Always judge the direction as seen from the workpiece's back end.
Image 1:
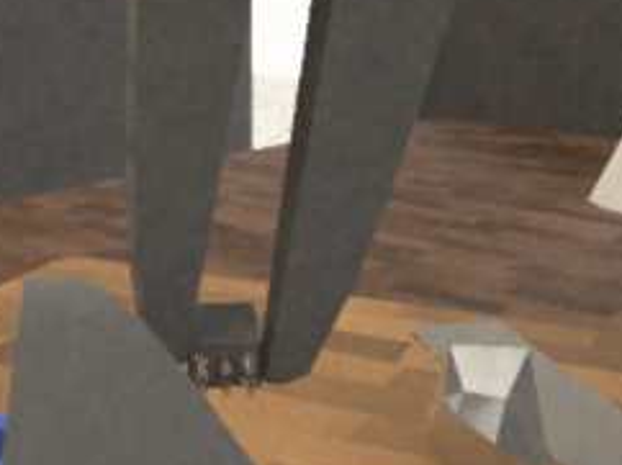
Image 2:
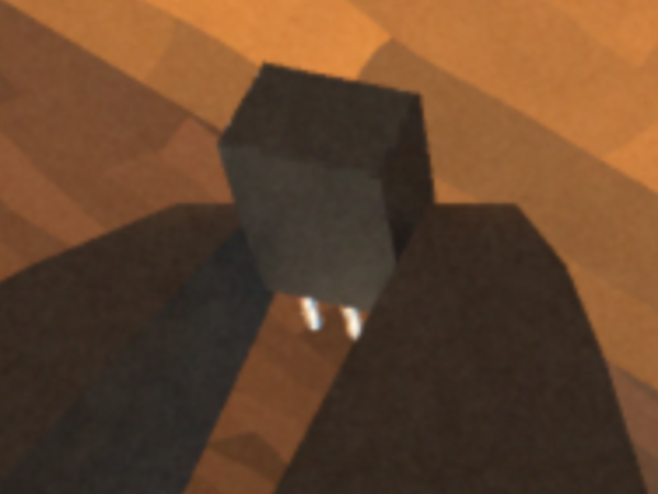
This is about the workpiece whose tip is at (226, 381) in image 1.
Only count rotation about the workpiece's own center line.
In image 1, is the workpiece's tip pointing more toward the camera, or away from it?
toward

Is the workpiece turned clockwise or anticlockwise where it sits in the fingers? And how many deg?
clockwise, 14°

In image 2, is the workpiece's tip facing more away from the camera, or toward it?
away
